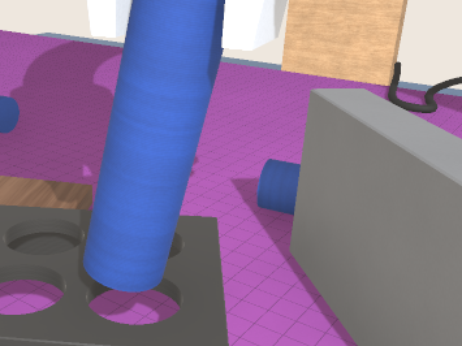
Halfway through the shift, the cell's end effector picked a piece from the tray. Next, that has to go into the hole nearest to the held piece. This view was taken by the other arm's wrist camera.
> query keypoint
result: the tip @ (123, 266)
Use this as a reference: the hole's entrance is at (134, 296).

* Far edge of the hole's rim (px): (134, 271)
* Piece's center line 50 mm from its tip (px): (158, 109)
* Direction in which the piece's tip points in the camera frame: [-0.17, 0.87, 0.46]
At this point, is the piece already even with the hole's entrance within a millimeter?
No
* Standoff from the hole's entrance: 8.8 mm
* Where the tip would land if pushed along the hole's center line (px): (122, 291)
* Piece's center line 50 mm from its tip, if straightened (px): (125, 101)
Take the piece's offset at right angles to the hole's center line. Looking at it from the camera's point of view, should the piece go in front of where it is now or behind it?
front
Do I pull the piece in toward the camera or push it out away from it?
Pull it in toward the camera, 2.2 mm.
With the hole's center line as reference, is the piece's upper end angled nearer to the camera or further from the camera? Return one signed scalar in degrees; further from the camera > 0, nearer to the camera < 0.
-5
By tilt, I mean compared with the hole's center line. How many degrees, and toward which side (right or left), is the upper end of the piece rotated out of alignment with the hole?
10° to the right
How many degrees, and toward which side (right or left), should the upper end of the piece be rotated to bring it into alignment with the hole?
10° to the left
